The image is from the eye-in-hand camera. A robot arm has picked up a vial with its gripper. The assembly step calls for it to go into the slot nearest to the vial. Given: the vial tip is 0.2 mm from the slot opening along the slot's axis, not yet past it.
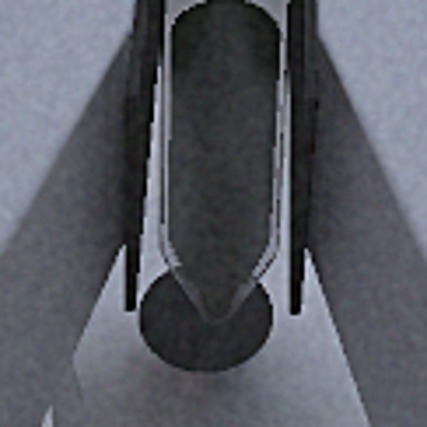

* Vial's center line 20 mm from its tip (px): [221, 175]
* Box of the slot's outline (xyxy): [138, 260, 273, 372]
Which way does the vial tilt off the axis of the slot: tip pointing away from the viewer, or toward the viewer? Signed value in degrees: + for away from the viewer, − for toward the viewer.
0
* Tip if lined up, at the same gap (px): [206, 313]
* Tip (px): [217, 313]
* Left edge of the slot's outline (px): [138, 313]
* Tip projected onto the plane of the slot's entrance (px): [217, 314]
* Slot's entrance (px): [206, 314]
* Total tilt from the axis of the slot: 1°
